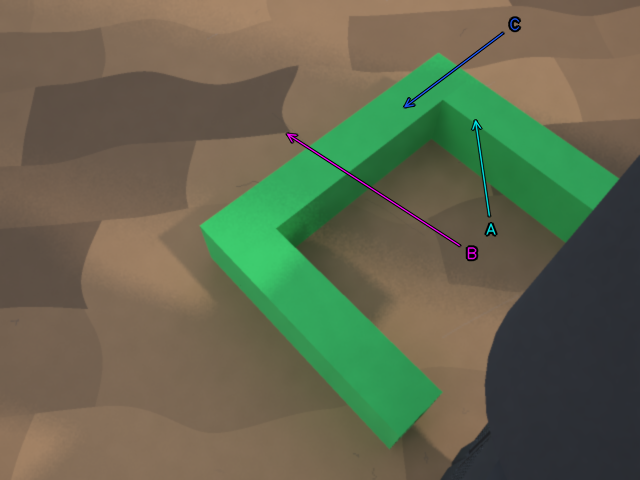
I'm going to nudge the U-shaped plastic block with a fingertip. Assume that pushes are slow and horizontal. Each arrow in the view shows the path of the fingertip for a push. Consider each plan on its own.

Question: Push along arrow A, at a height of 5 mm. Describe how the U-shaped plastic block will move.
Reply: It slides, and turns counterclockwise by about 20° (seen from above).

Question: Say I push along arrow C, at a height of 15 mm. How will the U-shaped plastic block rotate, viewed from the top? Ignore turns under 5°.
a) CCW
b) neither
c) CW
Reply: a
